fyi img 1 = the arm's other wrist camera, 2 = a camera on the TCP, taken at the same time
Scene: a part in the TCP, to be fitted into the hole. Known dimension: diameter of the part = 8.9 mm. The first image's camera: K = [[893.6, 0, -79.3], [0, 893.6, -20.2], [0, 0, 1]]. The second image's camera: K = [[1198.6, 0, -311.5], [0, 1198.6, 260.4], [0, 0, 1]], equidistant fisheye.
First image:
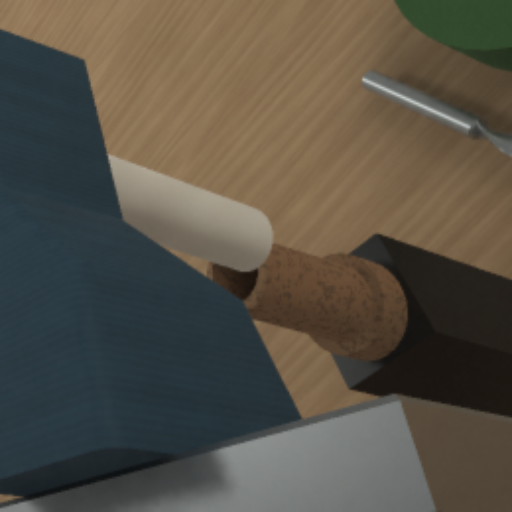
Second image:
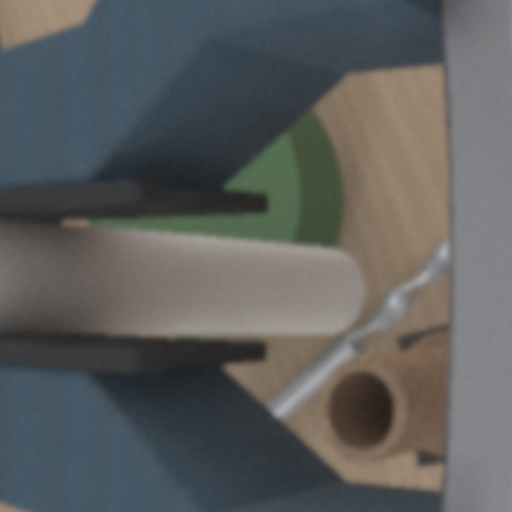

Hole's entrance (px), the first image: (234, 272)
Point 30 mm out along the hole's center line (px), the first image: (85, 228)
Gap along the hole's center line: 12.9 mm
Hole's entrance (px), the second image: (361, 410)
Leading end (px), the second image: (328, 291)
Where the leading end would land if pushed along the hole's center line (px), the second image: (383, 289)
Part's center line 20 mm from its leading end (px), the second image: (223, 286)
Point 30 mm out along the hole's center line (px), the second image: (214, 437)
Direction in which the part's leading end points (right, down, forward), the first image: [0.84, 0.36, 0.41]

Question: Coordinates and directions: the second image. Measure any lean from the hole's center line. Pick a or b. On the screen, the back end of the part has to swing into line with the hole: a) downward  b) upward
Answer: a

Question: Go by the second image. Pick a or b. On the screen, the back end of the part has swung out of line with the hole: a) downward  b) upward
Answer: b

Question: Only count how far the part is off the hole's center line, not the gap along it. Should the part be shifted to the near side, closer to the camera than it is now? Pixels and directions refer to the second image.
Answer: No
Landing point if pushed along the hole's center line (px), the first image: (309, 259)
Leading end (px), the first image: (246, 239)

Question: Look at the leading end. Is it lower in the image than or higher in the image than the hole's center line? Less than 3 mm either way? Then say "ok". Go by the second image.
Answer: Higher

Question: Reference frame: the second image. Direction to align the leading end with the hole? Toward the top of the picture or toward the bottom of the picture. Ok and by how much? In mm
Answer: 13.4 mm down

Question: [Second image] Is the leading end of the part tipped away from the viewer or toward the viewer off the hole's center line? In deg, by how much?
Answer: 0 degrees
